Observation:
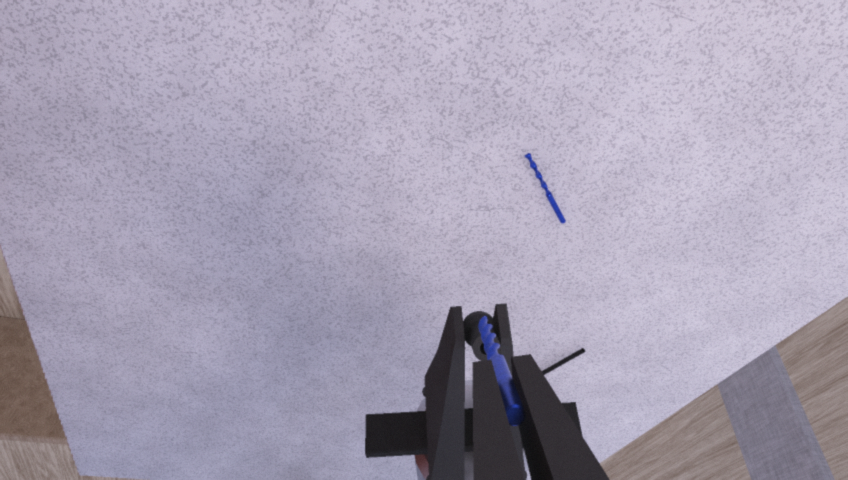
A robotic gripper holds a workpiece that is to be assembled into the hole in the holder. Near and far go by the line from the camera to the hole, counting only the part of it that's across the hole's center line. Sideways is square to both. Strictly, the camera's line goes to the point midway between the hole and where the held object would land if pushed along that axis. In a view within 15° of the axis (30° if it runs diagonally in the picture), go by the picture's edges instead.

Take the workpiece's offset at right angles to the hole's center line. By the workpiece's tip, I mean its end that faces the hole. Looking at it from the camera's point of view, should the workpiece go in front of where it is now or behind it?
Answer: behind
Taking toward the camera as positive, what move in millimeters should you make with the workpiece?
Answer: -8.3 mm
